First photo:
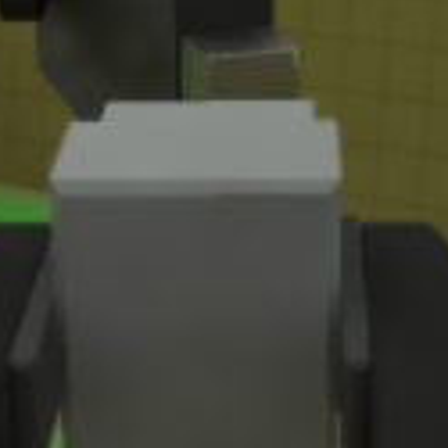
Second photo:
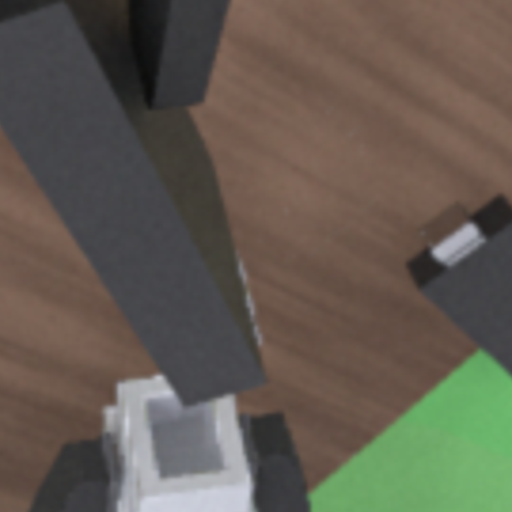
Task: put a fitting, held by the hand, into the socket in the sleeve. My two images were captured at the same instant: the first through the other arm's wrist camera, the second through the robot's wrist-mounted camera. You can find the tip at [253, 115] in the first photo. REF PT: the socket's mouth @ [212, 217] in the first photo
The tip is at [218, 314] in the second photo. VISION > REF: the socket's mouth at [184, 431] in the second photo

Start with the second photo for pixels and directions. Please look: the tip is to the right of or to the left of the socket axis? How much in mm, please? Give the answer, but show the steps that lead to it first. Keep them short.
Tip at [218, 314], socket at [184, 431]
Gap along the axis ≈ 29.5 mm
Pushed straight in, it lands at [201, 424]
Its miss has a component of 16.0 px to the right
Scale that way ≈ 7.4 px/mm
Offset = 16.0 / 7.4 = 2.2 mm
Answer: 2.2 mm right
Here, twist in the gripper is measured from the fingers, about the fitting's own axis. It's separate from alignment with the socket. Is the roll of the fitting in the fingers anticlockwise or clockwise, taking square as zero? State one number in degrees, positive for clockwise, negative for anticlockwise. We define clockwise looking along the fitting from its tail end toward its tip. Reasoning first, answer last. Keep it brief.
Across its tip, its midline runs from [185, 324] to [250, 304]
Square in the fingers, that would run from [185, 324] to [250, 304]
So it's rolled about 0°
Answer: 0
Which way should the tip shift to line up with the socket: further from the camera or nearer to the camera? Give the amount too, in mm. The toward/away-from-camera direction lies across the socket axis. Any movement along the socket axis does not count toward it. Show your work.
The second photo: tip at [218, 314], socket at [184, 431]
The first photo: tip at [253, 115], socket at [212, 217]
Let g be the gap along the axis, d the offset away from the second photo's camera, and s the offset to the right in the second photo
s ≈ 2.2 mm
In the second photo it looks 14.4 mm out along the axis: 0.45 g + 0.89 d - 0.01 s = 14.4
In the first photo it looks 9.5 mm out along the axis: 0.33 g - 0.85 d + 0.41 s = 9.5
Solving: g = 29.4 mm, d = 1.3 mm
Answer: 1.3 mm nearer
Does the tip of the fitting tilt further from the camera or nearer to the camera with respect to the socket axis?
Further
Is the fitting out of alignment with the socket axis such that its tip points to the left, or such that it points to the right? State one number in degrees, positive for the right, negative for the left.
17
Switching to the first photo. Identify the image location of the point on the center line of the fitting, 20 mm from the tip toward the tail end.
[194, 61]
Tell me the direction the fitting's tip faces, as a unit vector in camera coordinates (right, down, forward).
[0.30, 0.32, -0.90]
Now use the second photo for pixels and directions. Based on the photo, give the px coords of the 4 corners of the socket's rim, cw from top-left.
[144, 397], [208, 388], [224, 466], [159, 476]
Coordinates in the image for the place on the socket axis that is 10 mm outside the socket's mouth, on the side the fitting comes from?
[189, 397]
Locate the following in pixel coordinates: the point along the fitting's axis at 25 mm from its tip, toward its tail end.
[162, 211]
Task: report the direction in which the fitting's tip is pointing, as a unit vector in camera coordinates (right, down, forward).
[0.37, 0.52, 0.77]
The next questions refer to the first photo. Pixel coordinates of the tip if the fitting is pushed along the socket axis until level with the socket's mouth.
[245, 225]
